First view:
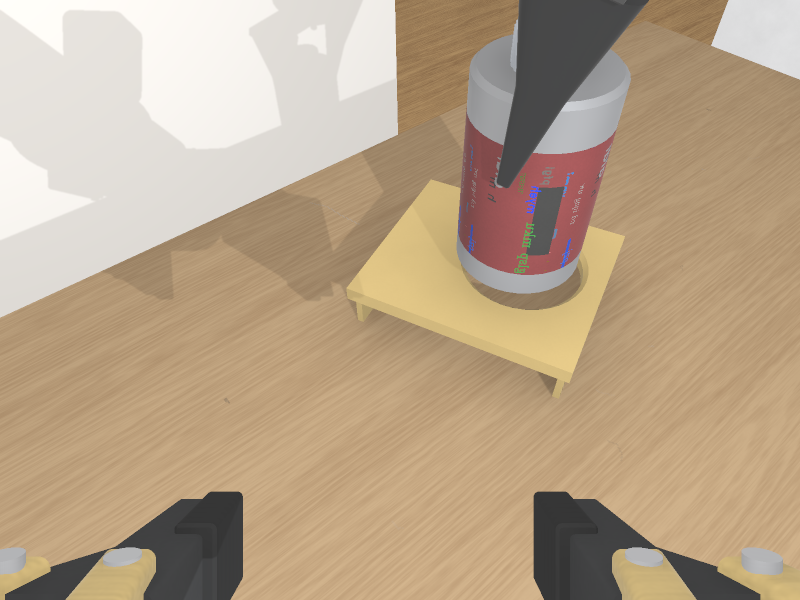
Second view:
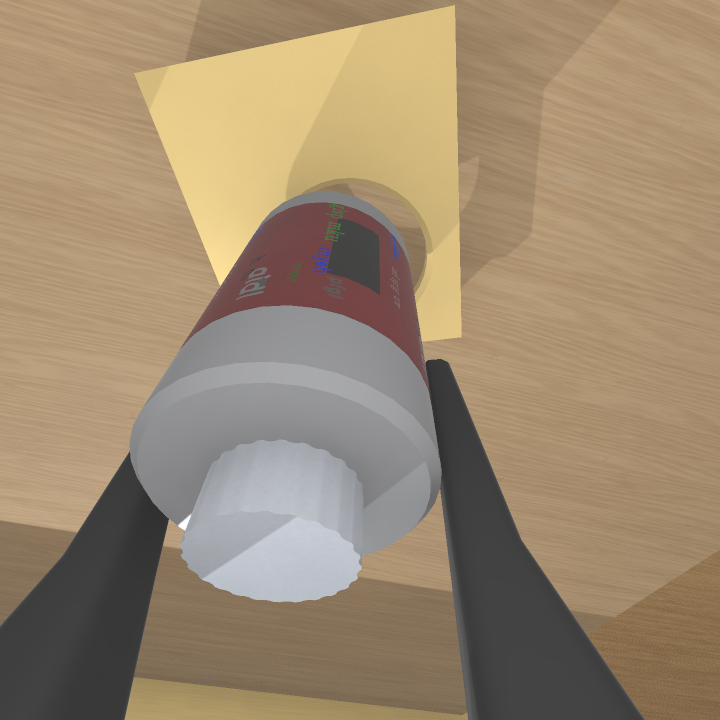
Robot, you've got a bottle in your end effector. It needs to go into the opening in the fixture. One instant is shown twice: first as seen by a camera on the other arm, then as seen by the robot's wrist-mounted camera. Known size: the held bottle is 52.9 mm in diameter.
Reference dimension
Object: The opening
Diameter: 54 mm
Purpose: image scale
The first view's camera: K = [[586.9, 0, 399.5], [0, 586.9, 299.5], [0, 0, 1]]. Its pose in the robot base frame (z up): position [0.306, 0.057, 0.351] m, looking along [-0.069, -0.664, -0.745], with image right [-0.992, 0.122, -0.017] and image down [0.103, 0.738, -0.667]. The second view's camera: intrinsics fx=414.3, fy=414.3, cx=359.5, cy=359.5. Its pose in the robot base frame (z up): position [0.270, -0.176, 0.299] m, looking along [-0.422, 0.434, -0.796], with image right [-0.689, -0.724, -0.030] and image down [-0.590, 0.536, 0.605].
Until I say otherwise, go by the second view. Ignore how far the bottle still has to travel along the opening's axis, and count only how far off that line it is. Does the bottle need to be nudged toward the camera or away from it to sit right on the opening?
Away from it
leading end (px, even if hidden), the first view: [516, 252]
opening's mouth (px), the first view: [523, 262]
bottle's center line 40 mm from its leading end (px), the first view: [529, 178]
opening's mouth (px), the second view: [351, 263]
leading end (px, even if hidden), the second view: [330, 271]
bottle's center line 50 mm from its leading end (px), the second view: [311, 362]
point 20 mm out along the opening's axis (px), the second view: [348, 290]
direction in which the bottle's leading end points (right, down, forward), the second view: [0.03, -0.60, 0.80]
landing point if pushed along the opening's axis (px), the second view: [332, 258]
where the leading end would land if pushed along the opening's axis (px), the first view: [513, 269]
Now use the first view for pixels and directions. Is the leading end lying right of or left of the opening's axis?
left
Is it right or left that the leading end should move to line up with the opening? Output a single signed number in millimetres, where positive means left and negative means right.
-4.2
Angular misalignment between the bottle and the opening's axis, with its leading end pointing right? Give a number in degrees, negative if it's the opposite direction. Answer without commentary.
0
